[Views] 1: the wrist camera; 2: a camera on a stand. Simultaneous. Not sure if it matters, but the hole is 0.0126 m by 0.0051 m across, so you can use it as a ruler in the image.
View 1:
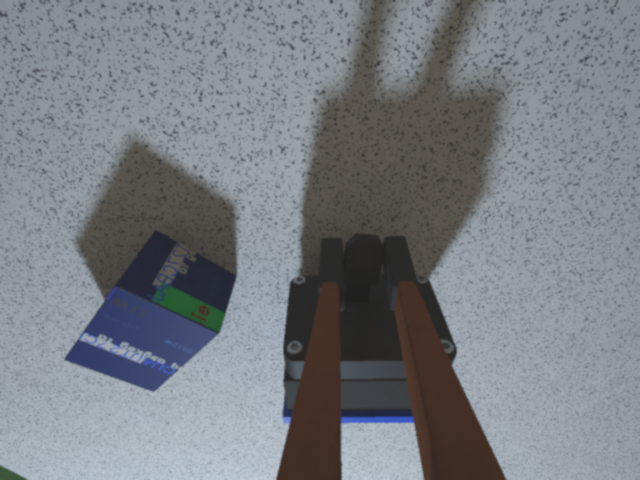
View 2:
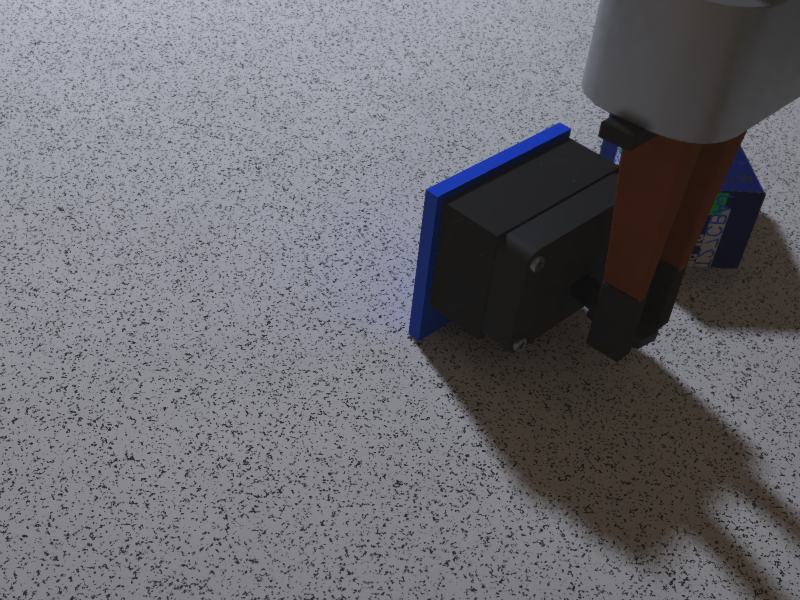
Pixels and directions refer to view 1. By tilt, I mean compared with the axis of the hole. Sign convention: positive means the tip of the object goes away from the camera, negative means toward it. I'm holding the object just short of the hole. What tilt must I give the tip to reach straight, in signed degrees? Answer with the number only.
4
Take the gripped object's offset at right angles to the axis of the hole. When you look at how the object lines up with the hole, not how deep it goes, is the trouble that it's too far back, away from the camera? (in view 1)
Yes
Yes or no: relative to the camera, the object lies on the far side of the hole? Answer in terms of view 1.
Yes
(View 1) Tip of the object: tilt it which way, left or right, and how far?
5° to the right
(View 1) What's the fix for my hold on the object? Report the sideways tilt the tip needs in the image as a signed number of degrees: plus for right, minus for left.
5°
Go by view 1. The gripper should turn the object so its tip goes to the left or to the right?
So the tip goes to the right.
